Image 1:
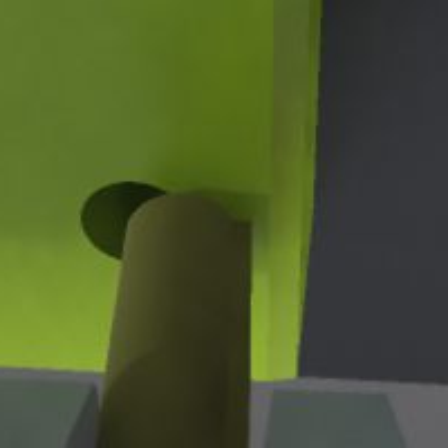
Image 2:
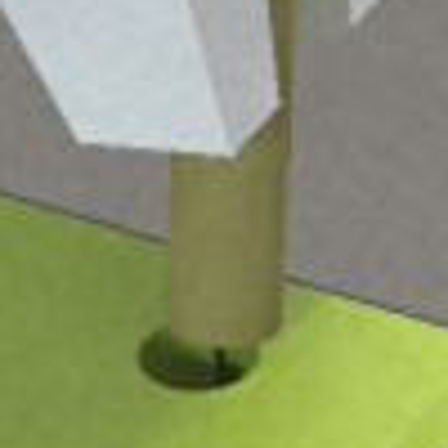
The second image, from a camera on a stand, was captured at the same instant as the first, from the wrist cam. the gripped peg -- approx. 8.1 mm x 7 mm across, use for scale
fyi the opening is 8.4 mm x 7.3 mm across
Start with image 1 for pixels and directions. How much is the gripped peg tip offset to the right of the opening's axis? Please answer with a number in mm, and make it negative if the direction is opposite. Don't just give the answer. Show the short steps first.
Tip at (180, 233), opening at (135, 223)
Gap along the axis ≈ 0.7 mm
Pushed straight in, it lands at (182, 226)
Its miss has a component of 45.8 px to the right
Scale that way ≈ 15.23 px/mm
Offset = 45.8 / 15.23 = 3.0 mm
Answer: 3.0
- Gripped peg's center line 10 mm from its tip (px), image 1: (169, 361)
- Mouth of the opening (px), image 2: (198, 355)
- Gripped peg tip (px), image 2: (224, 318)
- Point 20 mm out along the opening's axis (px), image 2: (188, 76)
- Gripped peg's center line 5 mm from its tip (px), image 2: (226, 245)
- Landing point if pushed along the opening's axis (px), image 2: (224, 327)
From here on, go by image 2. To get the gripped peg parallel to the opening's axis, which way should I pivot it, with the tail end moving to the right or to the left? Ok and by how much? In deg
3 deg left
